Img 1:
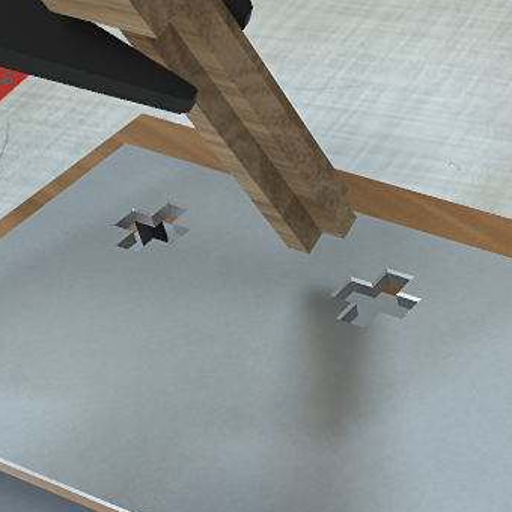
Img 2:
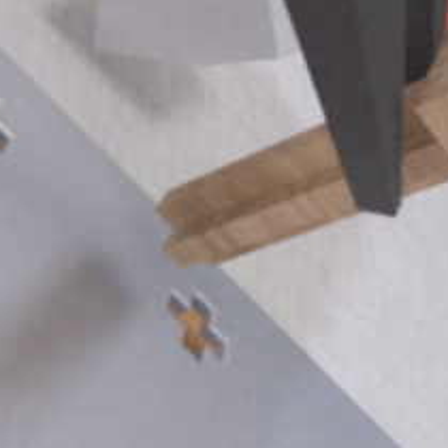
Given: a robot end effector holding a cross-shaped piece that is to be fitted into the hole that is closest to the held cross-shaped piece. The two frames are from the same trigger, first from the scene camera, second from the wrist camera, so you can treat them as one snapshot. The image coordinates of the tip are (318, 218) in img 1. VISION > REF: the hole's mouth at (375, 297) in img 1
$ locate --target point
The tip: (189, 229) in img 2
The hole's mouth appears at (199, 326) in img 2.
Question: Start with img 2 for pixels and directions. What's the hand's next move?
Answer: Tilt the cross-shaped piece's rear end 8° up in the image and 19° away from the camera, pivoting on its tip. Move the cross-shaped piece 14.2 mm down in the image and 1.1 mm away from the camera. Then guide it straight in.
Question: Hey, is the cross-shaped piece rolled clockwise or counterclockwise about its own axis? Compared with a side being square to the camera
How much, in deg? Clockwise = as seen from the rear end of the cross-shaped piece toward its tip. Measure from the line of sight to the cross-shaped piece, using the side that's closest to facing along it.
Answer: Counterclockwise, 29°
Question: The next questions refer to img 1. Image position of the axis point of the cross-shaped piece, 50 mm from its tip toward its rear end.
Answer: (167, 8)
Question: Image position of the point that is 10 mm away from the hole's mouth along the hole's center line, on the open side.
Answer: (364, 248)
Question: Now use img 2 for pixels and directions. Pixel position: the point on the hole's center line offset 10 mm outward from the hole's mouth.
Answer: (246, 298)
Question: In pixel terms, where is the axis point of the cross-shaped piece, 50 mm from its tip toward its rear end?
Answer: (431, 133)
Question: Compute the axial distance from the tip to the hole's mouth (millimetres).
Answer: 8.7 mm
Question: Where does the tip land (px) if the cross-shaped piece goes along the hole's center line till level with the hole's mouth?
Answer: (149, 255)
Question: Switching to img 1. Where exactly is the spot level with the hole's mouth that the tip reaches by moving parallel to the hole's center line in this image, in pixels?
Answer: (328, 259)
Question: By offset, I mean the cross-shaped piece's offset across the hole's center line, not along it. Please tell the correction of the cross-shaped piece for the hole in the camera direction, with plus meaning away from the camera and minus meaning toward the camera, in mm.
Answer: -12.9 mm
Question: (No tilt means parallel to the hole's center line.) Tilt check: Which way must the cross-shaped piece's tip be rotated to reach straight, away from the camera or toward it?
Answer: The tip must be rotated 15° toward the camera.
